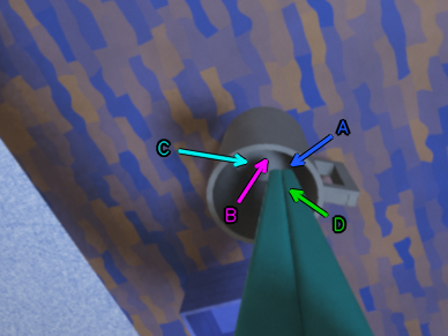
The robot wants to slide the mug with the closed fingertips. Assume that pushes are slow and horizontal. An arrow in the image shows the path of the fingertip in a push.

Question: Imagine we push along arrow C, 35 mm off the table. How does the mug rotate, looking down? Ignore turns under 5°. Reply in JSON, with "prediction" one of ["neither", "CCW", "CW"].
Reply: {"prediction": "neither"}
